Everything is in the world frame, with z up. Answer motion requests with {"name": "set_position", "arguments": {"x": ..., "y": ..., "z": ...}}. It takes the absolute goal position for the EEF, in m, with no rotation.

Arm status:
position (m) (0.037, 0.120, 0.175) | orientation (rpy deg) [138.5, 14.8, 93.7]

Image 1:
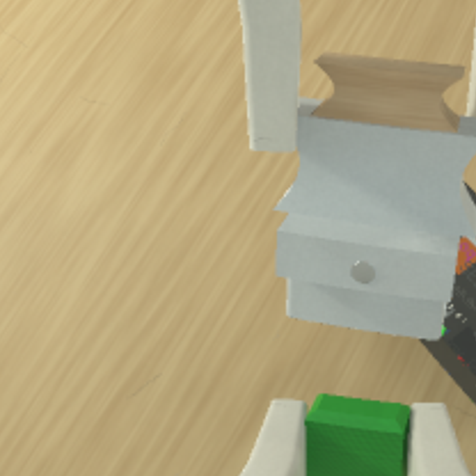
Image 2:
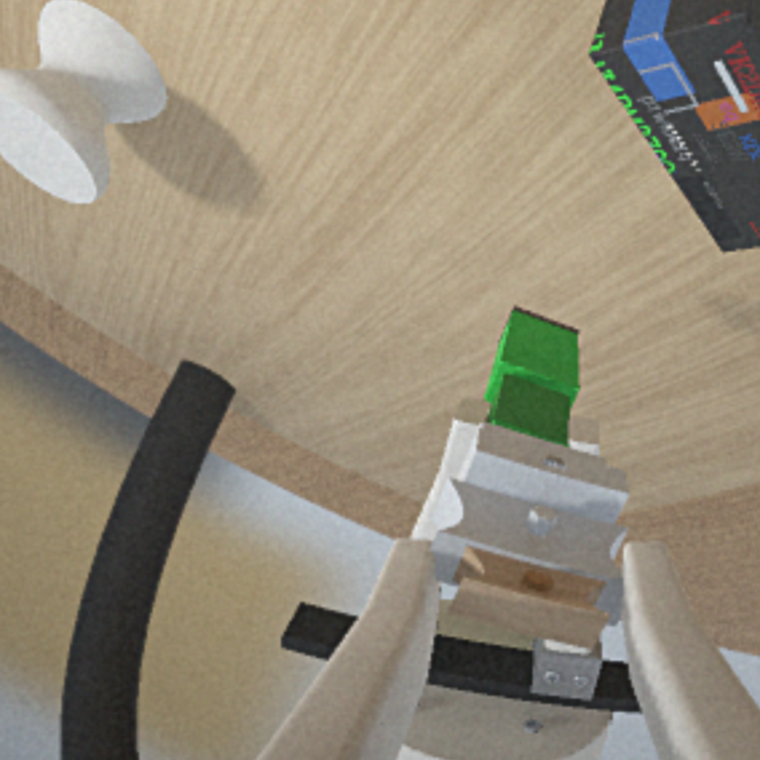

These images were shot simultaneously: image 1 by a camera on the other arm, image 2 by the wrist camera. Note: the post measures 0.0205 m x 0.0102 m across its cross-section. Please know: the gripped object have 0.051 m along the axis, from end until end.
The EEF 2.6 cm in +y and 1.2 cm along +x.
{"name": "set_position", "arguments": {"x": 0.049, "y": 0.146, "z": 0.175}}

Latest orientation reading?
[138.5, 14.8, 93.7]
